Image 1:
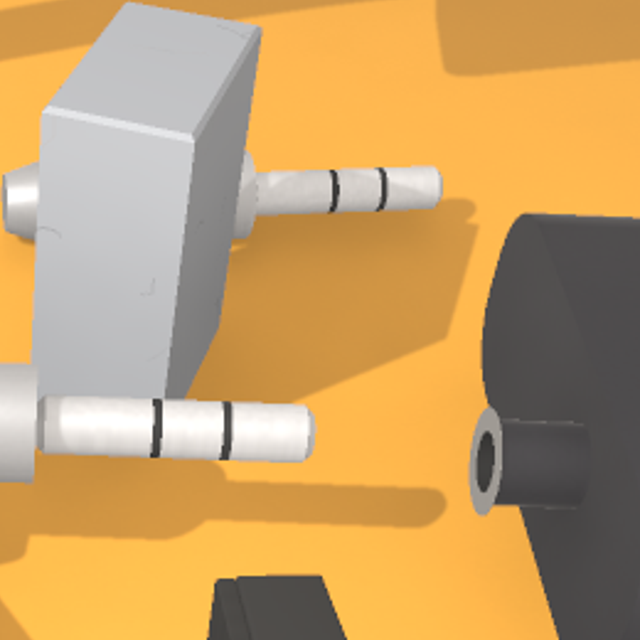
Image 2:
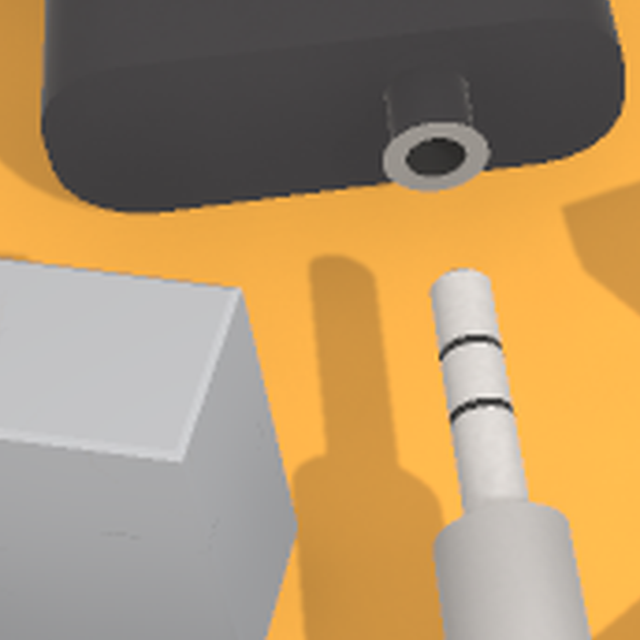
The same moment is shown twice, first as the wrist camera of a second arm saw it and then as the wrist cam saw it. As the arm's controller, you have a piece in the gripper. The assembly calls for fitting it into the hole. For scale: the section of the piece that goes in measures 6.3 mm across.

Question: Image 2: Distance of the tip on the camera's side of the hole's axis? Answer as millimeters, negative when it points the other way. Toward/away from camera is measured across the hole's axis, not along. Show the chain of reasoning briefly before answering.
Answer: Image 2: tip at (459, 281), hole at (436, 157)
Image 1: tip at (311, 434), hole at (485, 461)
Let g be the gap along the axis, d the offset away from image 2's camera, and s the offset to the right in image 2
s ≈ 0.5 mm
In image 2 it looks 13.1 mm out along the axis: 0.77 g + 0.64 d = 13.1
In image 1 it looks -2.1 mm across the axis (down is positive): 0.8 d + 0.6 s = -2.1
Solving: g = 19.5 mm, d = -3.0 mm
Answer: +3.0
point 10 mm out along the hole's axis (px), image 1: (394, 457)
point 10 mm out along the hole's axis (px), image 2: (446, 227)
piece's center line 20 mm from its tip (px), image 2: (486, 446)
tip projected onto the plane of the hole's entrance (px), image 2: (437, 139)
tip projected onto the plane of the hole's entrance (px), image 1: (492, 442)
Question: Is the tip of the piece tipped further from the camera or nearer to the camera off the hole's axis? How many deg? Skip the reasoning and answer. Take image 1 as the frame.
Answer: 1° further
